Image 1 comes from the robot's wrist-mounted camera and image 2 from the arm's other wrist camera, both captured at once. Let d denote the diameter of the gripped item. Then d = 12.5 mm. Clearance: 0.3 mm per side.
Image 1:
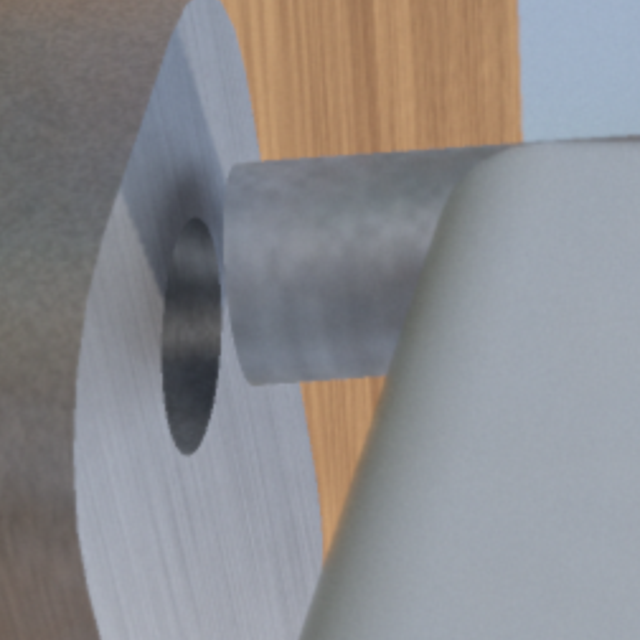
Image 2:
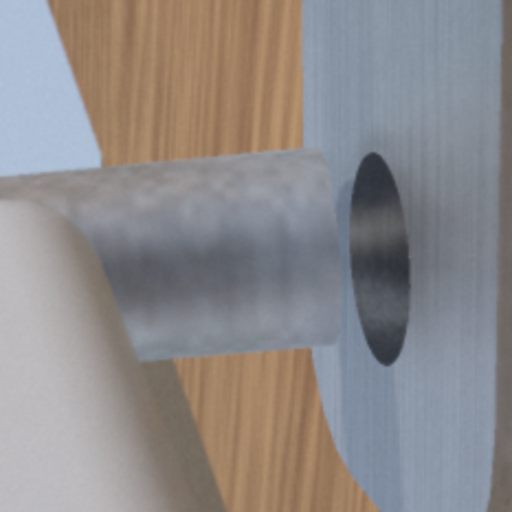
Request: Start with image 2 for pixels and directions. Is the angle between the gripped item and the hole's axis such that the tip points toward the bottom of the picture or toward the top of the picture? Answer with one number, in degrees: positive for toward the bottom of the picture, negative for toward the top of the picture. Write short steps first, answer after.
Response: Tip at [324, 246]
10 mm back along its center line: [161, 260]
If it were straight, that would be at [164, 258]
The difference has a component of 2.0 px toward the bottom of the picture
At about 15.92 px/mm, that's 2.0 / 15.92 = 0.1 mm
Its tail end leans asin(0.1 / 10) = 1° that way, so its tip points toward the top of the picture
Final answer: -1

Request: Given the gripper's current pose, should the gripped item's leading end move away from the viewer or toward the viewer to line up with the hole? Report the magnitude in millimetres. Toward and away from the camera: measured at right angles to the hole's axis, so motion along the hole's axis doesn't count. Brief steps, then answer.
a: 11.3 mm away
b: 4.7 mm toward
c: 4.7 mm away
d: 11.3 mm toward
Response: Image 2: tip at [324, 246], hole at [378, 259]
Image 1: tip at [246, 274], hole at [192, 336]
Let g be the gap along the axis, d the offset away from image 2's camera, and s the offset downward in image 2
s ≈ -1.0 mm
In image 2 it looks 3.2 mm out along the axis: 0.96 g + 0.26 d = 3.2
In image 1 it looks -3.5 mm across the axis (down is positive): -0.86 d - 0.5 s = -3.5
Solving: g = 2.1 mm, d = 4.7 mm
Final answer: b

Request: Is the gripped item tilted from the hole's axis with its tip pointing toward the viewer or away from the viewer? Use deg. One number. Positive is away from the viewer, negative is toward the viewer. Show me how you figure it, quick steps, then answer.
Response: Tip at [324, 246]
10 mm back along its center line: [161, 260]
If it were straight, that would be at [164, 258]
The difference has a component of 3.4 px away from the viewer
At about 3.01 px/mm, that's 3.4 / 3.01 = 1.1 mm
Its tail end leans asin(1.1 / 10) = 6° that way, so its tip points toward the viewer
Final answer: -6
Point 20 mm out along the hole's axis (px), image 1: [561, 346]
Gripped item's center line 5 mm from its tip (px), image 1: [336, 267]
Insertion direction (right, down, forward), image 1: [-1.00, -0.03, -0.02]
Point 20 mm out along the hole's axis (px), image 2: [48, 284]
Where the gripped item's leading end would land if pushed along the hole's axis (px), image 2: [356, 243]
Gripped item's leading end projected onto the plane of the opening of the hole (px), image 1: [209, 273]

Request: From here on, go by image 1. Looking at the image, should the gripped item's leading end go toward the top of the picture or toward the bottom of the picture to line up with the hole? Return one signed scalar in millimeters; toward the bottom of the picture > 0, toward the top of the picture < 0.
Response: 3.5

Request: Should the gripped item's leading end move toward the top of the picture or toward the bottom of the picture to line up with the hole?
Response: Down
